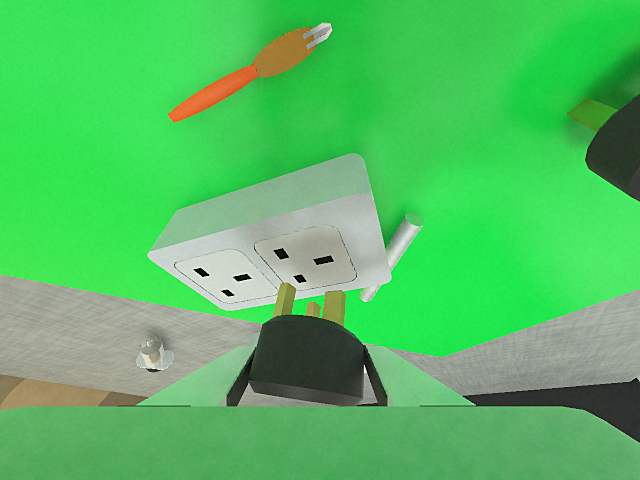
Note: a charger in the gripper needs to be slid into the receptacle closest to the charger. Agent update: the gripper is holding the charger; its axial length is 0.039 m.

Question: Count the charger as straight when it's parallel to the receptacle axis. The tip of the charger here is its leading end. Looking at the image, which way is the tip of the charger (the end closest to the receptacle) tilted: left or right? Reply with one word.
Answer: right
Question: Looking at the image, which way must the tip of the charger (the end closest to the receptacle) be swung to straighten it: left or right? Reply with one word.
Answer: left
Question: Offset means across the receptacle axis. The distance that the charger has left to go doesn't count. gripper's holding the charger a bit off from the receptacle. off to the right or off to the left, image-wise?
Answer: to the right
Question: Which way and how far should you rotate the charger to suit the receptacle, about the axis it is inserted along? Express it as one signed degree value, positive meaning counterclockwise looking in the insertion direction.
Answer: -9°
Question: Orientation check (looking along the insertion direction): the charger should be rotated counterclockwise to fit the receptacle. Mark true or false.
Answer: False
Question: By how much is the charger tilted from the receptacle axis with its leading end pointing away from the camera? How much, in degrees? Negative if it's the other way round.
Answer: -8
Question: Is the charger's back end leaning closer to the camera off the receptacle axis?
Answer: No
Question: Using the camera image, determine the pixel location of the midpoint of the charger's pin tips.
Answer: [320, 293]
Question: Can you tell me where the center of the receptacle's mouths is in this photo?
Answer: [309, 263]
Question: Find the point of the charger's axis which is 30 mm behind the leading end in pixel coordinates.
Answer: [310, 370]
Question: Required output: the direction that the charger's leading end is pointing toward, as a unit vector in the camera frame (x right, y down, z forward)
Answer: [0.12, -0.82, 0.56]
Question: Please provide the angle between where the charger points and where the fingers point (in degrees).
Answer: 56 degrees
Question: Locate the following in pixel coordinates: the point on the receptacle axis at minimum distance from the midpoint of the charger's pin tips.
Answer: [307, 292]
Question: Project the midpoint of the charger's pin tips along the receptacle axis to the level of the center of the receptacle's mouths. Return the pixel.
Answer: [320, 264]
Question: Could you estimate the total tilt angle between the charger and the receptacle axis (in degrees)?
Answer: 11 degrees
